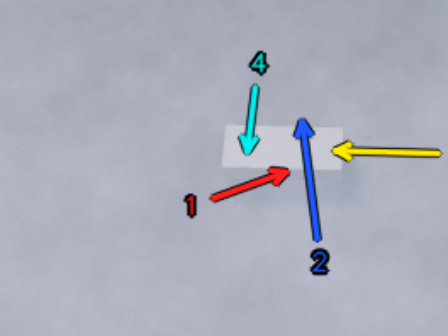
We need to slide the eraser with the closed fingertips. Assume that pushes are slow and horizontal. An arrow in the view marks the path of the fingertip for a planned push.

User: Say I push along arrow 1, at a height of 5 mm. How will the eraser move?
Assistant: It slides along with almost no turn.
